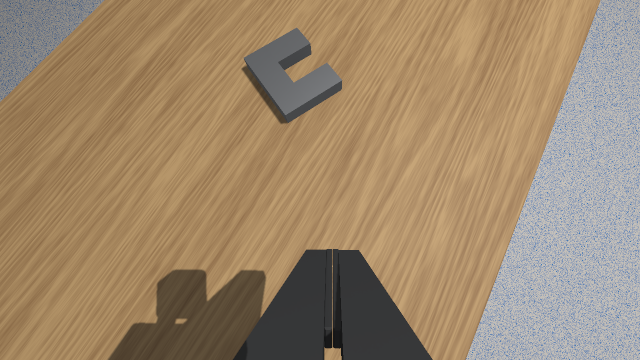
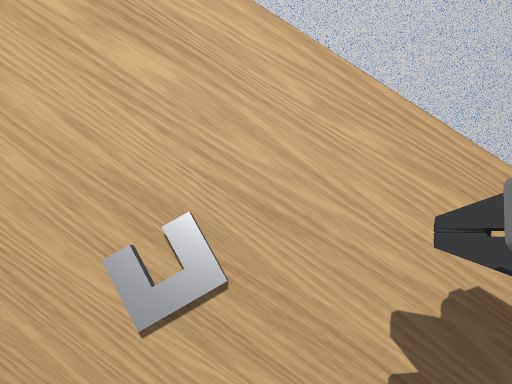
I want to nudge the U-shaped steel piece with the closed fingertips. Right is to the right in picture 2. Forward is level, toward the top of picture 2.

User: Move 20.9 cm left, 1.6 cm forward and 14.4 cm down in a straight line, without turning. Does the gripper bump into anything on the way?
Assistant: Yes.
